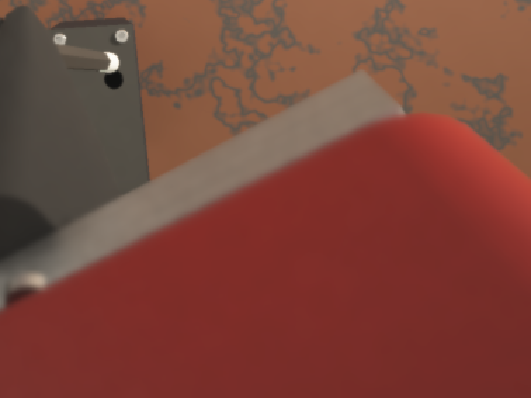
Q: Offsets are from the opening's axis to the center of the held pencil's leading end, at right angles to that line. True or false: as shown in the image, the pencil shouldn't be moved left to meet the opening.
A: True

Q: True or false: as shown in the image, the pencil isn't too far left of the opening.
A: False

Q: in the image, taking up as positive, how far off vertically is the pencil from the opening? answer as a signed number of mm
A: +6.3 mm

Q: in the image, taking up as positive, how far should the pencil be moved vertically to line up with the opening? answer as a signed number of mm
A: -6.3 mm

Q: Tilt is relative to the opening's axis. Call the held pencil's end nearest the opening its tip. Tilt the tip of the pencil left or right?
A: Left

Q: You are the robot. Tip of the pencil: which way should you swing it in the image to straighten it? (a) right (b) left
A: b
